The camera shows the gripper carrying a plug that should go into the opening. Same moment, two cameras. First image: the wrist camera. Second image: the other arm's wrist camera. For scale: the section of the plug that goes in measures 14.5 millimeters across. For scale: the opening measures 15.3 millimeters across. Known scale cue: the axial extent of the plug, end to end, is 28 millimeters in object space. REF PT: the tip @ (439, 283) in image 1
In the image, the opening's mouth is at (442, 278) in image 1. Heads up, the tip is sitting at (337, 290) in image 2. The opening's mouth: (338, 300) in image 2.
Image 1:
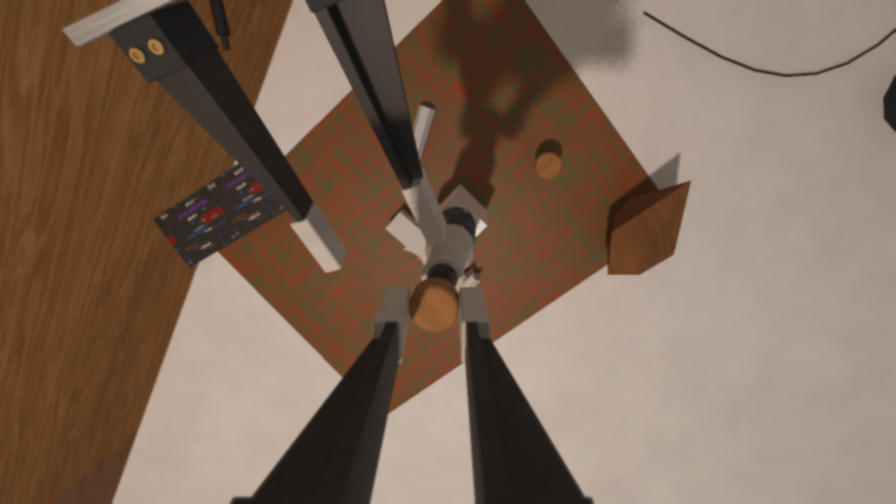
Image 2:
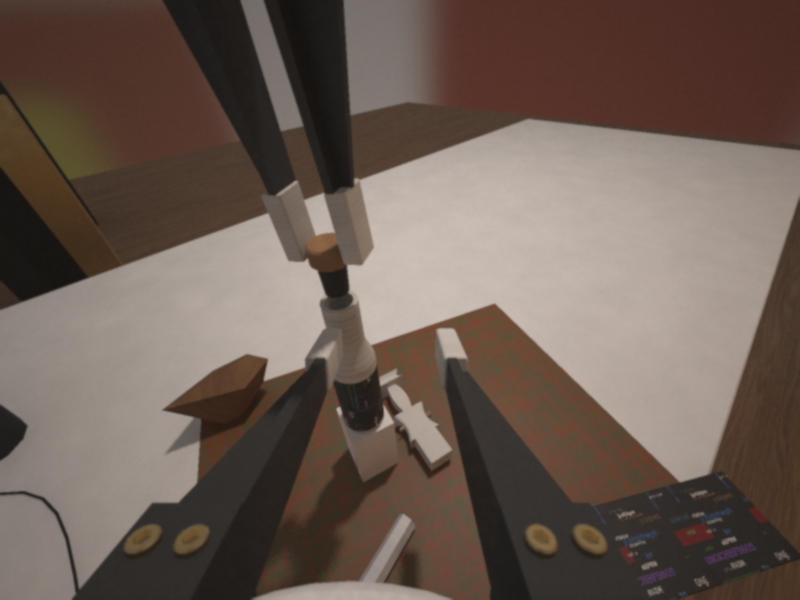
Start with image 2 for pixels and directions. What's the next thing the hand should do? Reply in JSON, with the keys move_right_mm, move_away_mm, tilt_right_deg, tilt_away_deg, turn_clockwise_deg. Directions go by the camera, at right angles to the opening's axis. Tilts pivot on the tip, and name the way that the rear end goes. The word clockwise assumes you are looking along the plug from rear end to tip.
{"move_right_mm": -0.3, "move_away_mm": 0.2, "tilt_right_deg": 0, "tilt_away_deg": 0, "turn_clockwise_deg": 0}
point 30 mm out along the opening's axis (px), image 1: (435, 304)
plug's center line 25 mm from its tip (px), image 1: (433, 306)
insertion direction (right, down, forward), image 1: [0.08, -0.29, 0.95]
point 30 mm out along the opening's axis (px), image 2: (327, 251)
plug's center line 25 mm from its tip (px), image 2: (327, 247)
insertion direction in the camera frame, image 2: [0.06, 0.77, 0.63]
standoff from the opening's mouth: 7.0 mm
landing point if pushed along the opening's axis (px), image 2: (339, 300)
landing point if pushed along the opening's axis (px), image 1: (441, 278)
